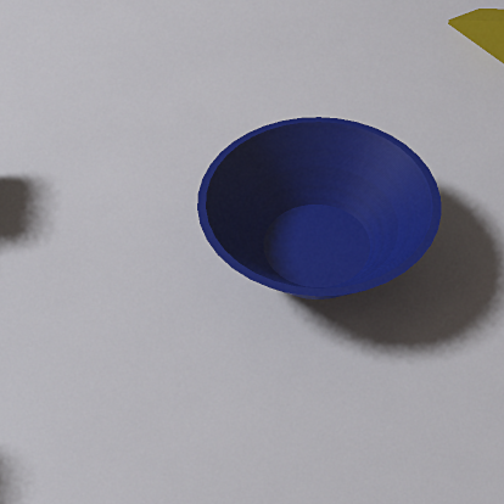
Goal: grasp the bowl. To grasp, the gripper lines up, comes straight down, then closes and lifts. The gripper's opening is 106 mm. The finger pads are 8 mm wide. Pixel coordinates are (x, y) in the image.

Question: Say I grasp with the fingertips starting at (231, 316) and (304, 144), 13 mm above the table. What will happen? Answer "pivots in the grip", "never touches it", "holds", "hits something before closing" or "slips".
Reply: holds
